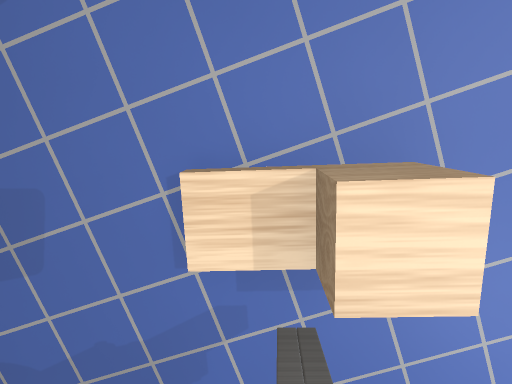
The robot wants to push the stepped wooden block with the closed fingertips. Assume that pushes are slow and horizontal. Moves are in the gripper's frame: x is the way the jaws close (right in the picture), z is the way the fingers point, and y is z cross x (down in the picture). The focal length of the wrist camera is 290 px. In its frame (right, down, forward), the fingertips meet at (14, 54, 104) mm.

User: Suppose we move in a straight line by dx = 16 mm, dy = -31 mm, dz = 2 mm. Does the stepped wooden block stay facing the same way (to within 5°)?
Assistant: Yes
